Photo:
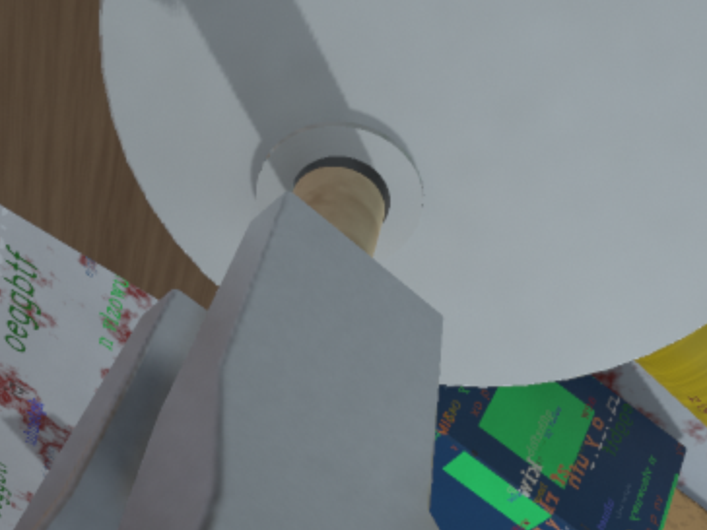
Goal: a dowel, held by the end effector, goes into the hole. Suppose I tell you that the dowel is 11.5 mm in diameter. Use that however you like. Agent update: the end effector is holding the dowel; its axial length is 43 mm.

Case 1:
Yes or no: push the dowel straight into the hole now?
No. Tilt the dowel's rear end 4 degrees to the right and 4 degrees nearer to the camera, pivoting on its tip. Then push it straight in.
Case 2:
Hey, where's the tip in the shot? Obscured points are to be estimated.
(338, 206)
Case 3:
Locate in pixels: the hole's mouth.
(340, 199)
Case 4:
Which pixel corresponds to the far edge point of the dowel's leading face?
(330, 243)
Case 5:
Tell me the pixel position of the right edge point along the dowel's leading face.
(383, 217)
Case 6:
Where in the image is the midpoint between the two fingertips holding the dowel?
(292, 318)
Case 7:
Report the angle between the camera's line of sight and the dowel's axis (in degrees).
35
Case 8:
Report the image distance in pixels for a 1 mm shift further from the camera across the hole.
6.9
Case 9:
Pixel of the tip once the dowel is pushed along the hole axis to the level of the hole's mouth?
(339, 199)
